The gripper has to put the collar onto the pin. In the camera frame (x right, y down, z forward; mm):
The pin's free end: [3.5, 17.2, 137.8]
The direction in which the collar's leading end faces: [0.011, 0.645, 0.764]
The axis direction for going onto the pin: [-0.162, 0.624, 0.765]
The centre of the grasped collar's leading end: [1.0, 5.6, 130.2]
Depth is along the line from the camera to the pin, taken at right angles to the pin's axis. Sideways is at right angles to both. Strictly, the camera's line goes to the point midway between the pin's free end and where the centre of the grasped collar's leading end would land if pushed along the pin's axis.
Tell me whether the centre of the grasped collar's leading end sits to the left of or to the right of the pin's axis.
left
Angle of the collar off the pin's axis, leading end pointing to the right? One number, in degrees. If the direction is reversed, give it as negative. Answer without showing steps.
+10
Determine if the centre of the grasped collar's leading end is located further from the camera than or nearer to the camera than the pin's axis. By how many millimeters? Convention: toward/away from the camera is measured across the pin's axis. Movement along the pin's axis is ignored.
further, 2.8 mm
